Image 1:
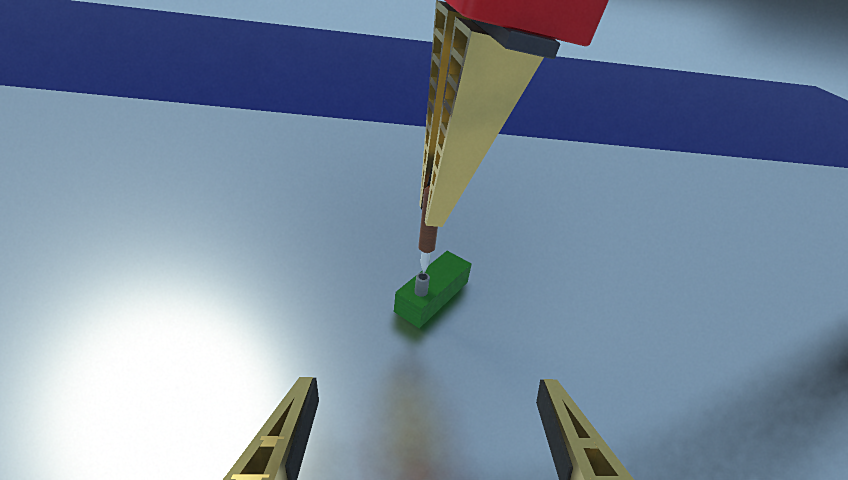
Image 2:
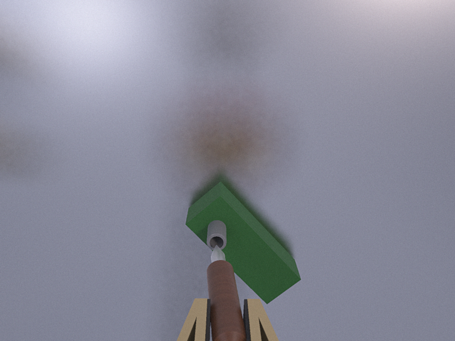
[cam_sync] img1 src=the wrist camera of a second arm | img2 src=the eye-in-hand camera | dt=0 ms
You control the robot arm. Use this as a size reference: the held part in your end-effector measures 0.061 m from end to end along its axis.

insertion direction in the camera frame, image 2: [-0.01, -0.33, 0.95]
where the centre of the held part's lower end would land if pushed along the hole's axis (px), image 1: (423, 276)
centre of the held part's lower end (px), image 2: (216, 245)
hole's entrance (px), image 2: (216, 242)
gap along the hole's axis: 3 mm
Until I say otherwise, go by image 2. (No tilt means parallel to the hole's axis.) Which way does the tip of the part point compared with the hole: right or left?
Left
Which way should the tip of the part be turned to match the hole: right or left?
Right
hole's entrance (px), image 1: (423, 276)
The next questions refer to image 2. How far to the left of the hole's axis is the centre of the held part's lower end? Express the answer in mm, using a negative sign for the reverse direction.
0
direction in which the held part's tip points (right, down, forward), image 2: [-0.10, -0.33, 0.94]
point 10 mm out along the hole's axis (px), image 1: (424, 264)
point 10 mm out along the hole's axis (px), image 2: (216, 254)
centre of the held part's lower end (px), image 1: (423, 273)
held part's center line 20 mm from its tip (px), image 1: (426, 247)
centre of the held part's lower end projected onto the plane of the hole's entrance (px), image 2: (216, 242)
